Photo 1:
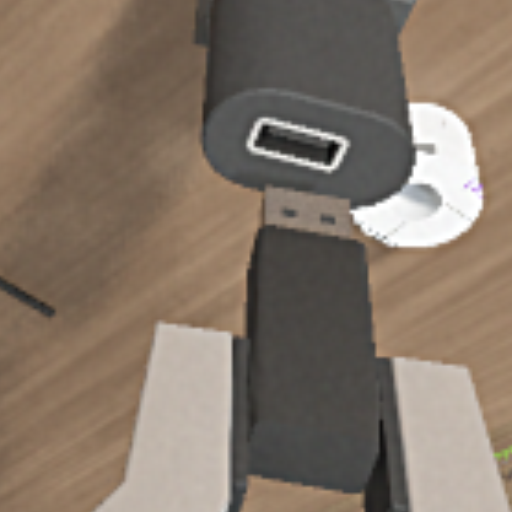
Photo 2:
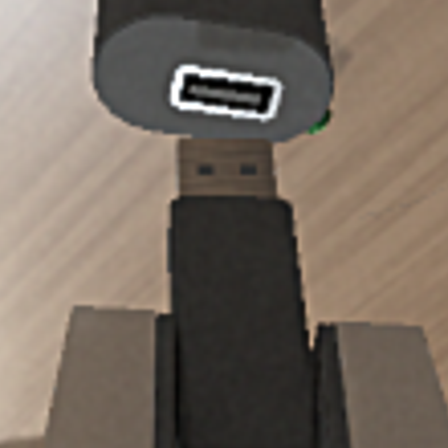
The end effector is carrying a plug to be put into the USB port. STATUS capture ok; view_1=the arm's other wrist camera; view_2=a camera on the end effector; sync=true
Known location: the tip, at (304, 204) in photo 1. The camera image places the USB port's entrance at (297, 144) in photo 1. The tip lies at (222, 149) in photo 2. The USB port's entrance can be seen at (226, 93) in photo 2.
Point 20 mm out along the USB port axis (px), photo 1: (300, 238)
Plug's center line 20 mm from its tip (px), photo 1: (306, 297)
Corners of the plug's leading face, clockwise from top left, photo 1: (265, 184), (350, 199), (342, 224), (259, 209)
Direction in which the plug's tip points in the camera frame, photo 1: [0.12, -0.54, 0.83]
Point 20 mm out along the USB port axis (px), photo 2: (231, 189)
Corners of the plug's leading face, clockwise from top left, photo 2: (176, 136), (271, 138), (268, 162), (174, 160)
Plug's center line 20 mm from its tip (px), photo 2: (232, 273)
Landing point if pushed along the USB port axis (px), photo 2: (220, 91)
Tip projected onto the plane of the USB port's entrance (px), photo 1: (302, 147)

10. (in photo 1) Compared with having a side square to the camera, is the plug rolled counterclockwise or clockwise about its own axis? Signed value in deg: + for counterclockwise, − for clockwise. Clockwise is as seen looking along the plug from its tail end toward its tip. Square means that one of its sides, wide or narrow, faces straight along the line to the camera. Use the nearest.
-13

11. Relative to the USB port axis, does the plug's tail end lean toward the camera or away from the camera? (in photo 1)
Toward

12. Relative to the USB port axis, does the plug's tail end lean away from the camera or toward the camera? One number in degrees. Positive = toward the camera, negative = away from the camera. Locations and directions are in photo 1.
7

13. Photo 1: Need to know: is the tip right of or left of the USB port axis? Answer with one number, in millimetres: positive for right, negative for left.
0.7

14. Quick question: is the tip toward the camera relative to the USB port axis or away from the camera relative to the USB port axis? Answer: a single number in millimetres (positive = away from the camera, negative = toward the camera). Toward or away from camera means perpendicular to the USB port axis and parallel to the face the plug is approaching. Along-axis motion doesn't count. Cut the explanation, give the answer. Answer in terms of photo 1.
0.5

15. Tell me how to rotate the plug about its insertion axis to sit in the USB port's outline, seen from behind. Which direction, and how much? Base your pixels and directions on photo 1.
Clockwise, 7 degrees

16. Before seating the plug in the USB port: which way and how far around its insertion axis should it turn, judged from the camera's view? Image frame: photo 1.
clockwise 7°
